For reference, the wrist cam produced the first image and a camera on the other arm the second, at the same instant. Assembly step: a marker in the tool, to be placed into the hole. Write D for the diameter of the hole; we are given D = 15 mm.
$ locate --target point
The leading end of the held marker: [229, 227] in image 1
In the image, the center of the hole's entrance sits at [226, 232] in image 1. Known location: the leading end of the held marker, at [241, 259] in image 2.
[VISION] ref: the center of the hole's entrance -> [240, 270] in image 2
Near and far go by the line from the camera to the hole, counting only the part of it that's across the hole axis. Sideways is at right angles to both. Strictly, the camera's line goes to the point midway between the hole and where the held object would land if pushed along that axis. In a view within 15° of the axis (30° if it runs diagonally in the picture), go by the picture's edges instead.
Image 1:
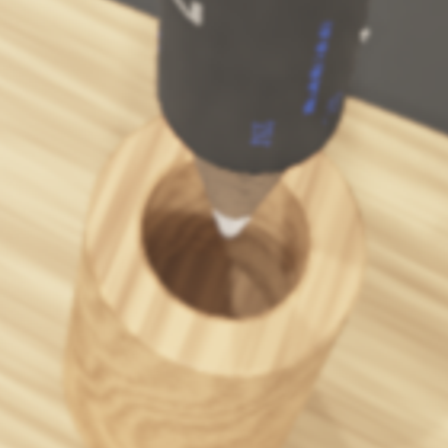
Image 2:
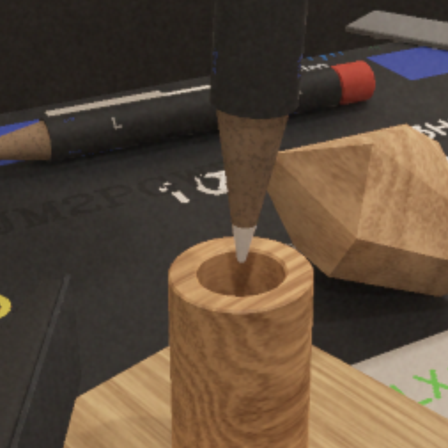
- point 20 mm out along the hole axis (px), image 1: [256, 139]
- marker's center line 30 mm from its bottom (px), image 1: [251, 79]
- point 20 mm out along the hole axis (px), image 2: [241, 162]
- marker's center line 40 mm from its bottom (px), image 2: [258, 35]
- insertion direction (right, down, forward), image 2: [-0.02, 0.94, 0.34]
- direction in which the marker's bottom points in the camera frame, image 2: [-0.08, 0.93, 0.36]
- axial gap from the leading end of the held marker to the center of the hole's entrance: 2.0 mm
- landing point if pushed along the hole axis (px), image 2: [241, 270]
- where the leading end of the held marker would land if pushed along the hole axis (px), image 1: [227, 235]
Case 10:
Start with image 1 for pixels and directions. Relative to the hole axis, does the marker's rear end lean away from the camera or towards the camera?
towards
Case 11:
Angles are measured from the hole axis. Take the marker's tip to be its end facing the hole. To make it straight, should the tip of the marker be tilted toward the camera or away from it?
The tip should be tilted 2° toward the camera.
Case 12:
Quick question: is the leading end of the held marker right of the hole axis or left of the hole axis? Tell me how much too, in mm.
right, 0.1 mm
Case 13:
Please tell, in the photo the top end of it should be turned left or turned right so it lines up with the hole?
right
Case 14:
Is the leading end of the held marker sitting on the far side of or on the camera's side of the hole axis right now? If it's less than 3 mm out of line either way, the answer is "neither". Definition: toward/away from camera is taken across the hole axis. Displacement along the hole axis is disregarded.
neither
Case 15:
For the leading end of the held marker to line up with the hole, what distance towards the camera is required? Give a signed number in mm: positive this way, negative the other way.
-0.2
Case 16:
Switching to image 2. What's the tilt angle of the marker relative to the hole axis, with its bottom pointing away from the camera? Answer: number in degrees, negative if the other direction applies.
+1
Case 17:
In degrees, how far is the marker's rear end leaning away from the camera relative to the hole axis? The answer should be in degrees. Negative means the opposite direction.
-1
